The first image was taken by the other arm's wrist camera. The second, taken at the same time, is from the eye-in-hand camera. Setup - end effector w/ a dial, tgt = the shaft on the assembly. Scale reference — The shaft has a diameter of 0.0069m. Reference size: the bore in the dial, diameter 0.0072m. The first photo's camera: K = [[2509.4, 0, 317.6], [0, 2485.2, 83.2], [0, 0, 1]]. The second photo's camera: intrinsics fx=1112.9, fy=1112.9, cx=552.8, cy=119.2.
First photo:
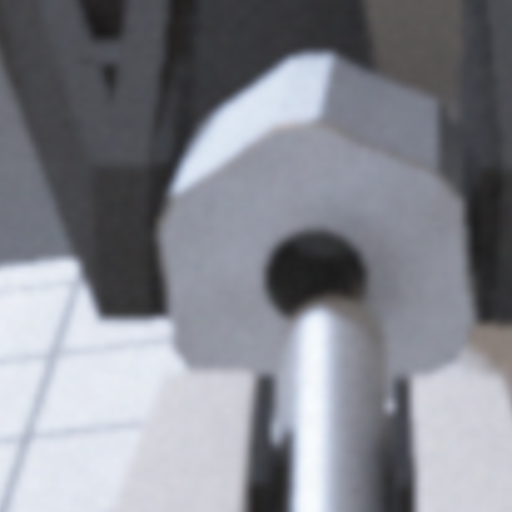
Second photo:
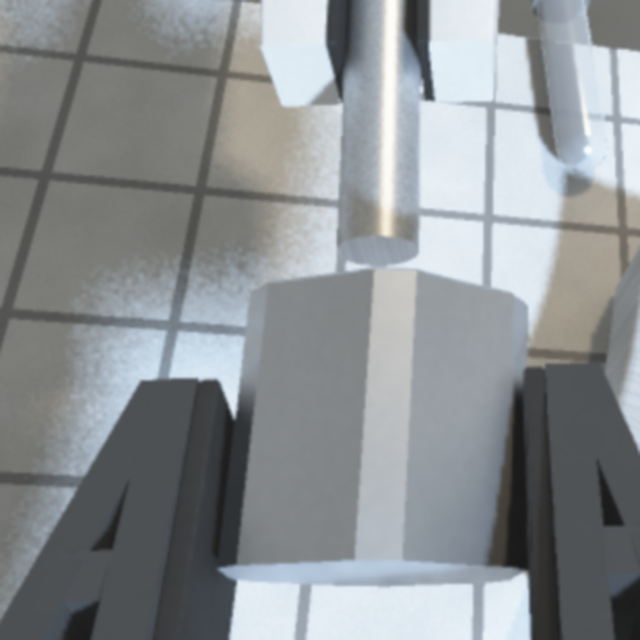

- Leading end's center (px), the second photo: [389, 312]
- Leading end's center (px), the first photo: [315, 279]
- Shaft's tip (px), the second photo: [378, 251]
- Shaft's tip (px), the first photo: [334, 347]
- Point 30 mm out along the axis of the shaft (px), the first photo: [336, 204]

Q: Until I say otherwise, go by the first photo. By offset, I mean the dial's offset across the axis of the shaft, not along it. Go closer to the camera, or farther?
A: Farther.

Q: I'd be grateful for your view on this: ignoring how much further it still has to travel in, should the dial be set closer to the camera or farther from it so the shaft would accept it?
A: farther
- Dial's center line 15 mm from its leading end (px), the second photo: [377, 513]
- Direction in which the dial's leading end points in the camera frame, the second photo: [-0.01, -0.89, 0.45]
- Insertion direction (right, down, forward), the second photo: [-0.05, -0.88, 0.47]
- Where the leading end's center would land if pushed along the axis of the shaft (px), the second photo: [391, 239]

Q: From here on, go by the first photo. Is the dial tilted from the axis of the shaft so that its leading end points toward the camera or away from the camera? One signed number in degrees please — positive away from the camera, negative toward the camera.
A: -2

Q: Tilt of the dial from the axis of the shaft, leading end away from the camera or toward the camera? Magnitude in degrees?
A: Toward, 2°
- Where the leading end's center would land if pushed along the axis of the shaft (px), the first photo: [314, 311]

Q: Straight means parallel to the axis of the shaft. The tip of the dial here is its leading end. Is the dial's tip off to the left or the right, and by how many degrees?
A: The left, 2°
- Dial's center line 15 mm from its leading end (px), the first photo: [326, 215]
